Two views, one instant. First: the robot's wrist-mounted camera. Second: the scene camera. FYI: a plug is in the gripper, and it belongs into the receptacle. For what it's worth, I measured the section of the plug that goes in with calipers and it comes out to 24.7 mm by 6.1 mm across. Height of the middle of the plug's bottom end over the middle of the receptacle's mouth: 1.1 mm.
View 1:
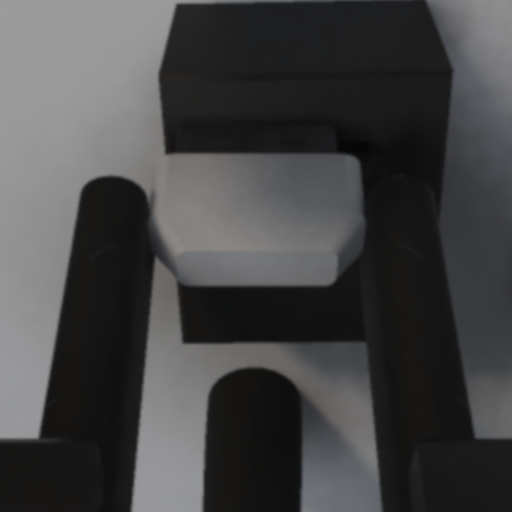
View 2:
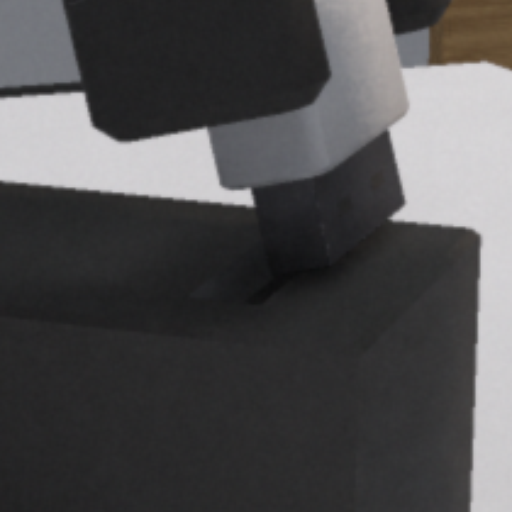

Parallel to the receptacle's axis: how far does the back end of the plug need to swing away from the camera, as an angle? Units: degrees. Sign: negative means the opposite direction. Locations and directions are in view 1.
-15
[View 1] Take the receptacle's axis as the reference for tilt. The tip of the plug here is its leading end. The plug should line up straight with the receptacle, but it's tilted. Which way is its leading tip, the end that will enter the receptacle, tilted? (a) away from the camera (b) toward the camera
b
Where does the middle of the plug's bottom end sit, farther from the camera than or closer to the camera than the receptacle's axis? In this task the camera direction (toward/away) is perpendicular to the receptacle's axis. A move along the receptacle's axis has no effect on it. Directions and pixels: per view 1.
Closer
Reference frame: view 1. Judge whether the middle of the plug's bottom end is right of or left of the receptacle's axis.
Left
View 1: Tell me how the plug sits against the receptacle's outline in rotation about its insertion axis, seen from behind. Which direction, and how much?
Clockwise, 2 degrees
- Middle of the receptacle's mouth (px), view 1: (309, 160)
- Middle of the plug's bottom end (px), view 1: (256, 137)
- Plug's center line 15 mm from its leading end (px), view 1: (256, 206)
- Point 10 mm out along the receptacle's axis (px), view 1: (311, 192)
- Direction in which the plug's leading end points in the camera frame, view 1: [0.00, -0.75, 0.67]
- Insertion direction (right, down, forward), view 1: [0.02, -0.54, 0.84]
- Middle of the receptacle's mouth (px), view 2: (265, 267)
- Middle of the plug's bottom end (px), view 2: (341, 240)
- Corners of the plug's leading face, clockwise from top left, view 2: (270, 278), (349, 215), (407, 205), (332, 267)
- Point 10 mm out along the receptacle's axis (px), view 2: (268, 161)
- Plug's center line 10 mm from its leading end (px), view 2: (317, 138)
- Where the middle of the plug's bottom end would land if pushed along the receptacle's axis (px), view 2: (341, 251)
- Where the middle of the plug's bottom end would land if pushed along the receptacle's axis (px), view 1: (257, 134)
